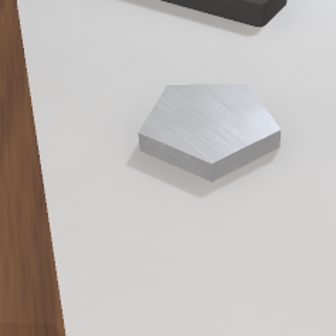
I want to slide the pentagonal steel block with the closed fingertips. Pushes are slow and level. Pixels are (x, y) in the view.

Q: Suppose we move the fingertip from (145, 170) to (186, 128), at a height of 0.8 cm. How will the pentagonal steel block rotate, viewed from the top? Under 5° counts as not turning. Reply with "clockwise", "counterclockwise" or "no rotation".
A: clockwise
